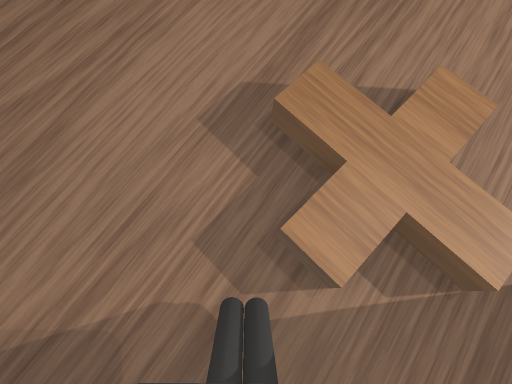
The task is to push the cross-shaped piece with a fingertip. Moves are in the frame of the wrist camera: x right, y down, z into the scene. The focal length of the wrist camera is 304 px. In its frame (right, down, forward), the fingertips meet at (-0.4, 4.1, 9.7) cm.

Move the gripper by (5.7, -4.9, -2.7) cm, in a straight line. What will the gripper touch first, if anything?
Nothing
